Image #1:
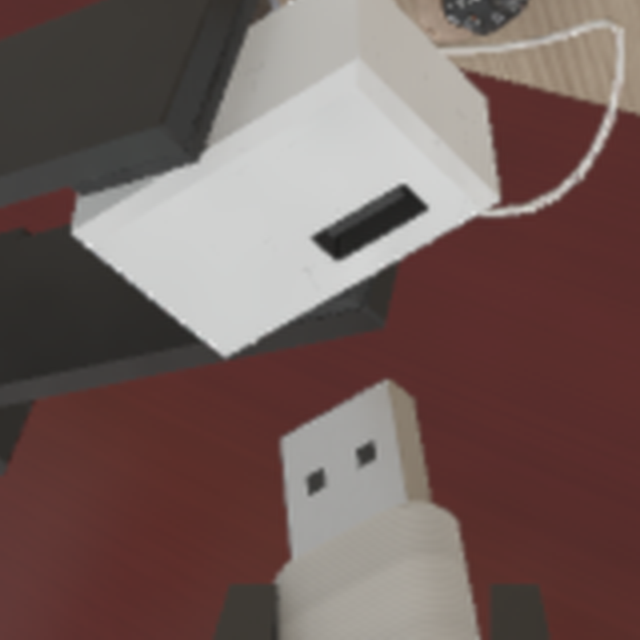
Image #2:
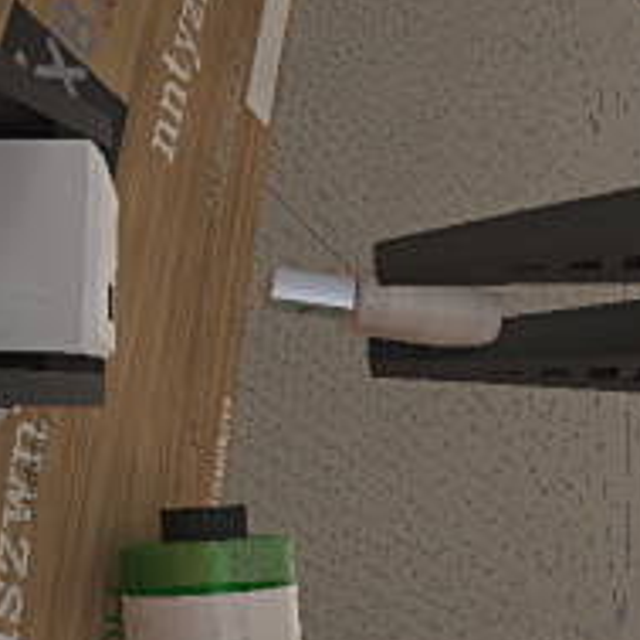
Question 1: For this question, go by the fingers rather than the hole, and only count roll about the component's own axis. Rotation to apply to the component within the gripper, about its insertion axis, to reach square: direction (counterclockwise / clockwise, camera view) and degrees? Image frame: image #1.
clockwise, 31°
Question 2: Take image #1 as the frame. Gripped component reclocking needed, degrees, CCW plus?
-31°
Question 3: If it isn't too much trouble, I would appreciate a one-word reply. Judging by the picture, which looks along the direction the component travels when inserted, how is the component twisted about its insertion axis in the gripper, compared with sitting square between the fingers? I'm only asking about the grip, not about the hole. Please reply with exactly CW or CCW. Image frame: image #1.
CCW
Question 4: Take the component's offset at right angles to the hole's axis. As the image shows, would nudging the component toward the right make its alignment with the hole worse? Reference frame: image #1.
No
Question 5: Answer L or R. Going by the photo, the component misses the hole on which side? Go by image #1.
L
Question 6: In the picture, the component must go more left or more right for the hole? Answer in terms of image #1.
More right
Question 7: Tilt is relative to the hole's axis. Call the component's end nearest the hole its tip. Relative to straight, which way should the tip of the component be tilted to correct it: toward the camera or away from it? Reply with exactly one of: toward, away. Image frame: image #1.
away
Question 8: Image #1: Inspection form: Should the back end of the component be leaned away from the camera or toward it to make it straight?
The back end should be leaned 4° toward the camera.
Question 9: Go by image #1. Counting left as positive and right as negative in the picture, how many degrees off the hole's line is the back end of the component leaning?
-6°
